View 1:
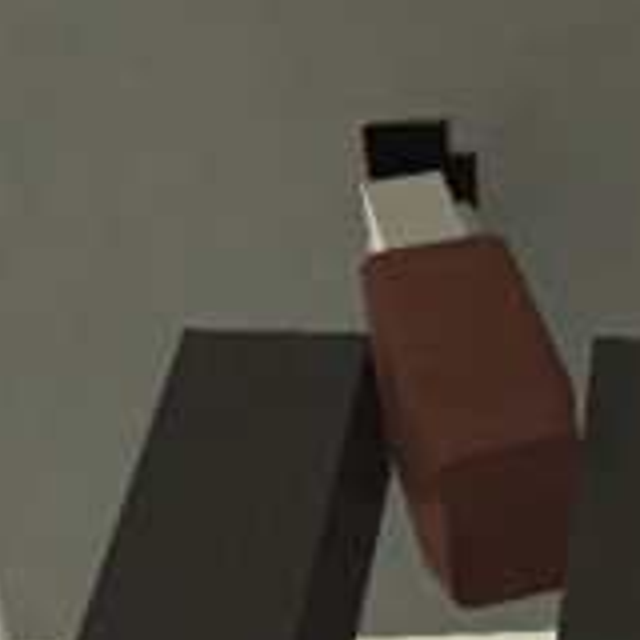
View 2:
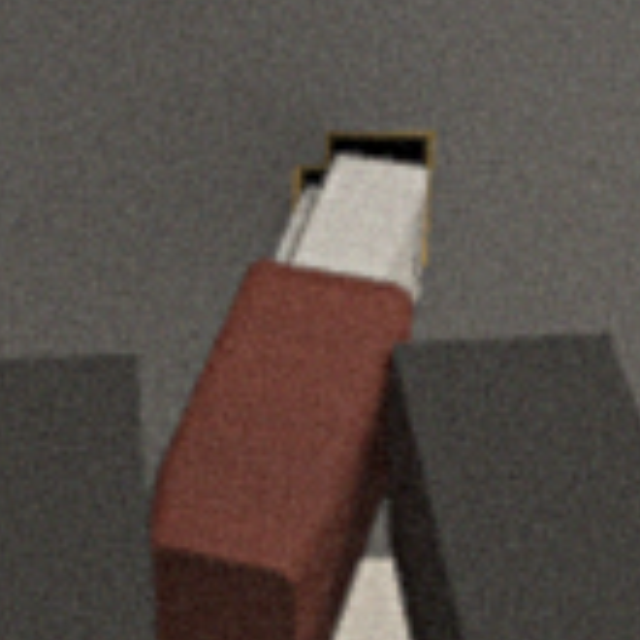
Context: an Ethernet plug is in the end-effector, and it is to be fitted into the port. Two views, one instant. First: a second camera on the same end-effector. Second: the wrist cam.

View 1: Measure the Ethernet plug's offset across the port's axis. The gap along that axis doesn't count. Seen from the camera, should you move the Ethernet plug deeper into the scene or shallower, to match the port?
Shallower
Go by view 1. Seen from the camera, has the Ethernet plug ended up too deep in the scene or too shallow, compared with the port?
Too deep
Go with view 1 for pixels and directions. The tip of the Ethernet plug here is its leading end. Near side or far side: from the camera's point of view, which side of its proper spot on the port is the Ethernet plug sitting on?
Far side
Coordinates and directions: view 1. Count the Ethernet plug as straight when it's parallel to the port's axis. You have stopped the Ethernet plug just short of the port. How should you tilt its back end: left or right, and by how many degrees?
Left, 14.7°
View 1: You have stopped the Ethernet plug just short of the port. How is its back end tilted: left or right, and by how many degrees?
Right, 14.7°
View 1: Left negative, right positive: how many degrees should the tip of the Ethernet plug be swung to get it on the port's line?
14.7°
